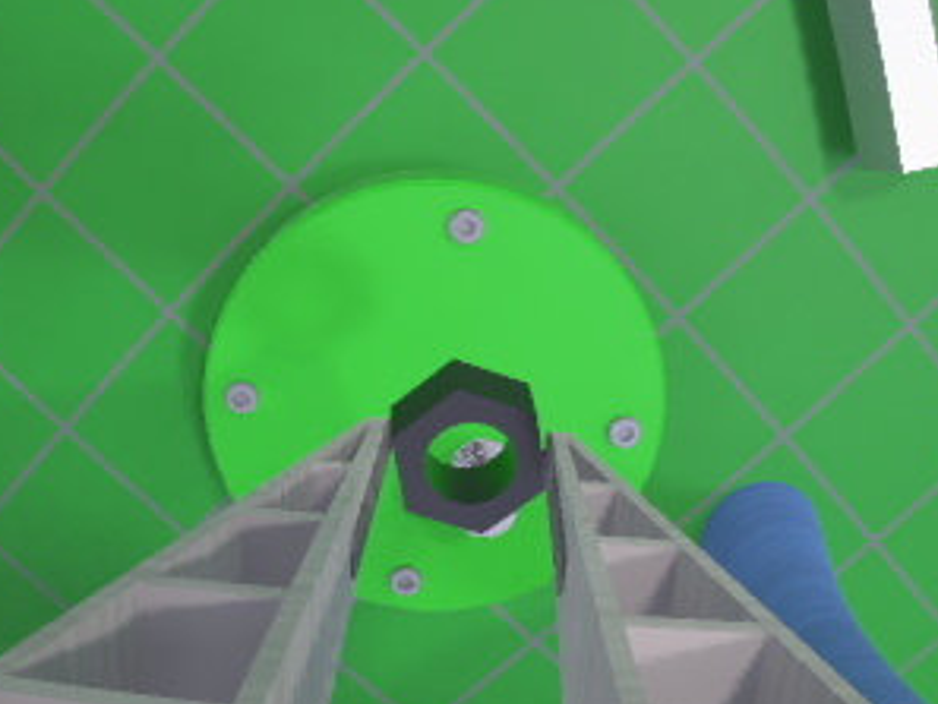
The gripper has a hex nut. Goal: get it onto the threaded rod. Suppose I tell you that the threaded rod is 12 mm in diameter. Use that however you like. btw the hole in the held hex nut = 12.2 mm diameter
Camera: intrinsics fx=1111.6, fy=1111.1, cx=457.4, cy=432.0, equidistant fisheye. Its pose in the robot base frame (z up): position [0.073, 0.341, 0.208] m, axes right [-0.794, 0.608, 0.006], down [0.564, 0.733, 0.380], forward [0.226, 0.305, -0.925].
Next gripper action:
Swing the hex nut's rear end 3 degrees to the left and 5 degrees nearer to the camera, pivoting on its leading end. Move the hex nut 2 mm to the right and 28 mm further from the camera. Then push it straight on.
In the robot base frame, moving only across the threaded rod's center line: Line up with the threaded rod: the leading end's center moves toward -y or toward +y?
+y
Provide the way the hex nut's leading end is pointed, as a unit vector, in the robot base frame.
[-0.01, -0.10, -0.99]
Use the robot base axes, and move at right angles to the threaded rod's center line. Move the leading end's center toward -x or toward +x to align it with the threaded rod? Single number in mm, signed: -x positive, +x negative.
-14
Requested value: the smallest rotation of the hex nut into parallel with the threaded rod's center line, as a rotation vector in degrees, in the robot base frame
[6, -1, 0]
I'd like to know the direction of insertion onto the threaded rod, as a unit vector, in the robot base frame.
[0.00, 0.00, -1.00]
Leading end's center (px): [465, 429]
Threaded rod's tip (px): [485, 509]
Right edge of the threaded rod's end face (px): [518, 507]
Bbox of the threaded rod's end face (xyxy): [453, 479, 518, 538]
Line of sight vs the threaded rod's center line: 26 degrees
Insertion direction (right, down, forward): [-0.01, -0.38, 0.93]
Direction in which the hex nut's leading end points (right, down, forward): [-0.06, -0.46, 0.89]
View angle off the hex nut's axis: 27 degrees
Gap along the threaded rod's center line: 32 mm
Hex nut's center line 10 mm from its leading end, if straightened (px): [466, 458]
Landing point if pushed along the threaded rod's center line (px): [463, 357]
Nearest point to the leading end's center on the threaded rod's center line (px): [491, 603]
